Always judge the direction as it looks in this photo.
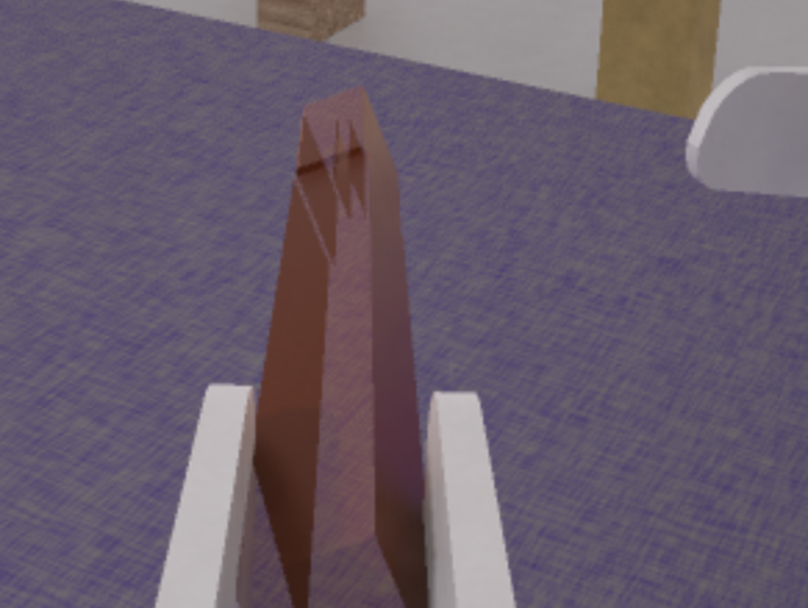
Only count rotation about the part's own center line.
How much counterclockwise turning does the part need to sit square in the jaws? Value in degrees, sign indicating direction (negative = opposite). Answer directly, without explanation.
-22
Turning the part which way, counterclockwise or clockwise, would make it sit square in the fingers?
clockwise
